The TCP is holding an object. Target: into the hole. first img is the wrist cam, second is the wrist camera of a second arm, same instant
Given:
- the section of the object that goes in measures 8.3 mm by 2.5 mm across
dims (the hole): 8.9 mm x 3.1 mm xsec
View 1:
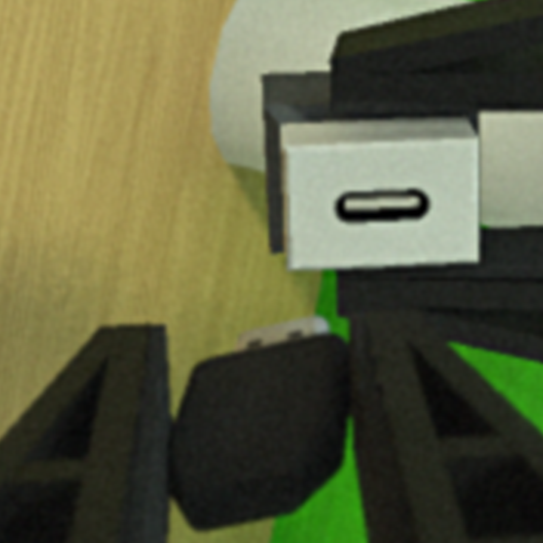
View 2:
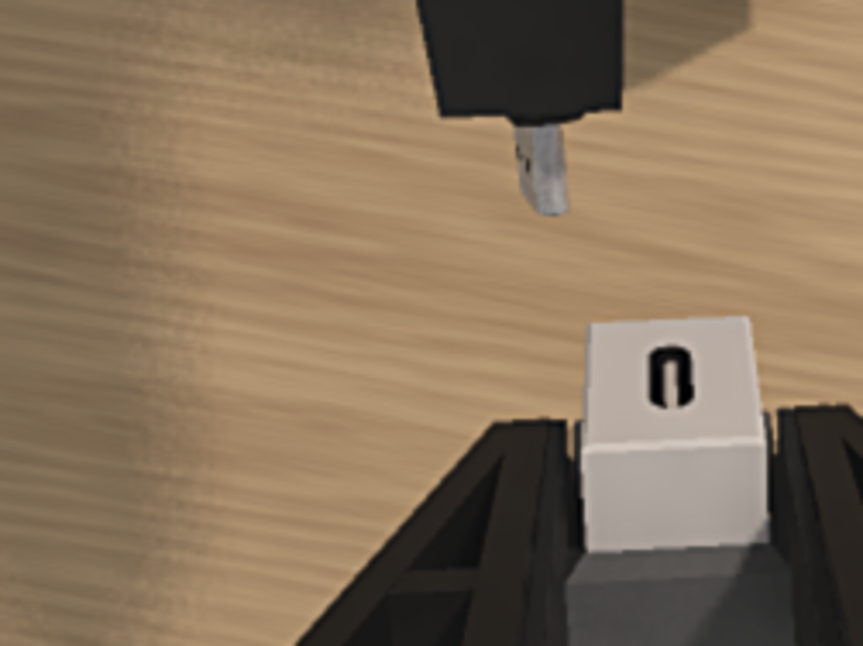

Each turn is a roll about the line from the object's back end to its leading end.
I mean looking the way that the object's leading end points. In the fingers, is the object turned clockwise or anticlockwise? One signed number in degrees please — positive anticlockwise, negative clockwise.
+14.0
